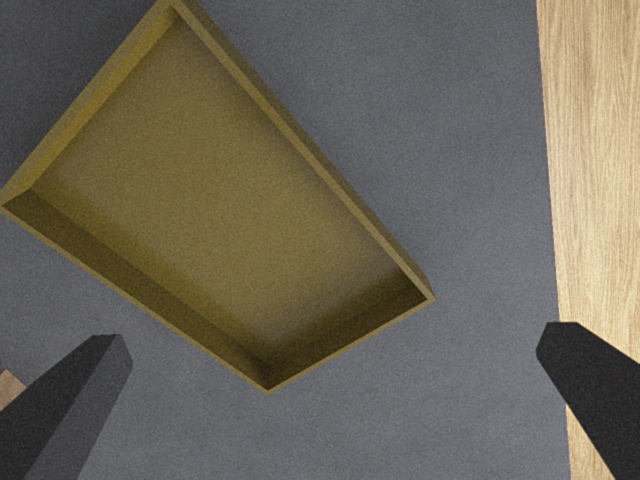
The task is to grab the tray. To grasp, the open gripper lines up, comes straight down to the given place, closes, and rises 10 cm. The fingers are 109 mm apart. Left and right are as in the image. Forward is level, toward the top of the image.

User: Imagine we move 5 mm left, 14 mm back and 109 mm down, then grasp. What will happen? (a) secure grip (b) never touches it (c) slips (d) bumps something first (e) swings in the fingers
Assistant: a

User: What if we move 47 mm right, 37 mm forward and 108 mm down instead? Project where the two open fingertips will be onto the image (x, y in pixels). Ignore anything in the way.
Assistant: (307, 112) and (540, 105)

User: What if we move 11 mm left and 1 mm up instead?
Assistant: (82, 353) and (502, 341)

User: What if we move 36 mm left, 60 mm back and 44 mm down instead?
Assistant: (125, 366) and (366, 359)

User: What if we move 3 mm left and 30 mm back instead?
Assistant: (143, 417) and (498, 407)

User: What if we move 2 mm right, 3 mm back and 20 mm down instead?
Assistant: (163, 305) and (509, 295)

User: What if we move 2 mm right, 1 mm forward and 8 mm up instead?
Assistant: (121, 370) and (566, 357)

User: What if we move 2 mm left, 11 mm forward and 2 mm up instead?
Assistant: (104, 325) and (553, 312)

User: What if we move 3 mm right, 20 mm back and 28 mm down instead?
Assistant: (187, 325) and (490, 316)
